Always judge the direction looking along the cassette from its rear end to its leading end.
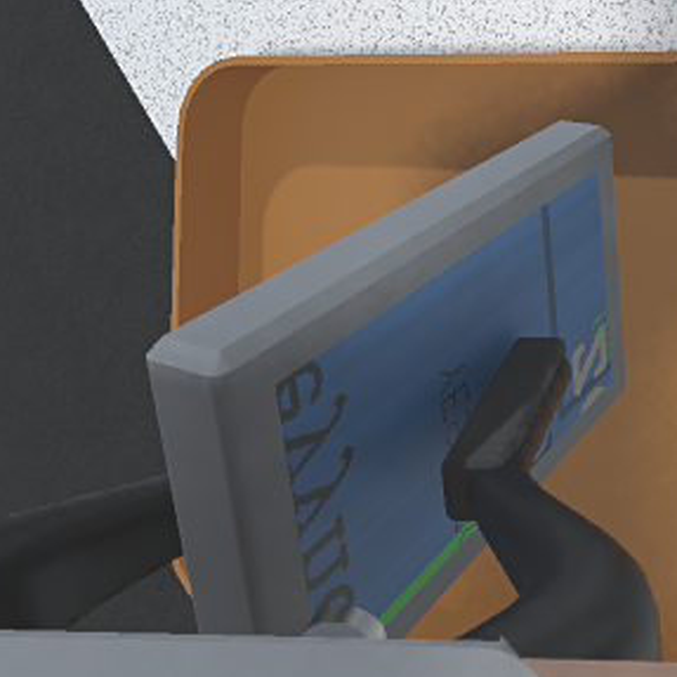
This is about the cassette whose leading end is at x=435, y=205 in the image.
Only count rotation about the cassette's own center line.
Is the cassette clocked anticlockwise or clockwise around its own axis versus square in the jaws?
anticlockwise
